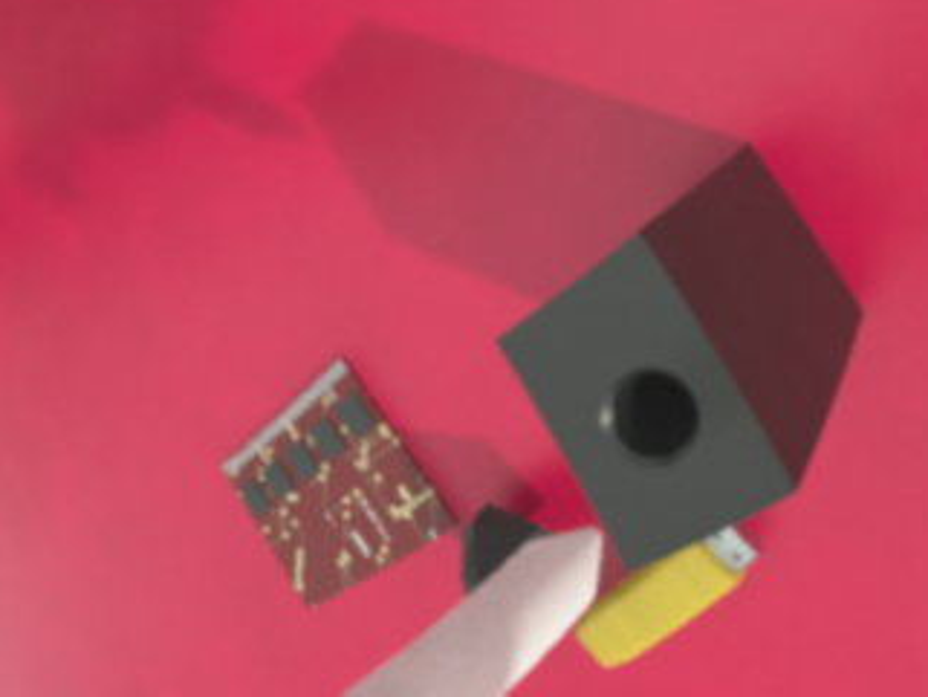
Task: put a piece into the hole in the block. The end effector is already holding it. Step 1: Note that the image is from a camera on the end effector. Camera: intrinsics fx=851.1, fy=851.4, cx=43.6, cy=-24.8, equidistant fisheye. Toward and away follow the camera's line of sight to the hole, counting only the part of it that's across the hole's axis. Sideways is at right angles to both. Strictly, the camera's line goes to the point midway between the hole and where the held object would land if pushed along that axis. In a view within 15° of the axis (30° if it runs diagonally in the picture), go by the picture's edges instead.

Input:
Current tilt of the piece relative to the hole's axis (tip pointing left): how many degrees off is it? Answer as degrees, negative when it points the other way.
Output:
0

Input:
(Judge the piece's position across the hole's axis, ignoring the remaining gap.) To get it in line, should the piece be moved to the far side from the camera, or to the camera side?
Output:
To the camera side, 6.9 mm.

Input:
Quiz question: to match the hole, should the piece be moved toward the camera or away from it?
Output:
Toward it

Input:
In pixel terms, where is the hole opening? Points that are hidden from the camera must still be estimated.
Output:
(649, 419)

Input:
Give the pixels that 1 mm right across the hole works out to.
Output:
7.0

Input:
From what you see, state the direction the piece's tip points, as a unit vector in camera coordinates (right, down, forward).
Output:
[0.86, -0.01, 0.51]

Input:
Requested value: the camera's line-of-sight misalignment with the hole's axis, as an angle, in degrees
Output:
31

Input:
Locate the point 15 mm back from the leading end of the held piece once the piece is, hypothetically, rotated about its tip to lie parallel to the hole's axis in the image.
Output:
(528, 603)

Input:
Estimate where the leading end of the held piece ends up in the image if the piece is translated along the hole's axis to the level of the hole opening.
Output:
(644, 475)
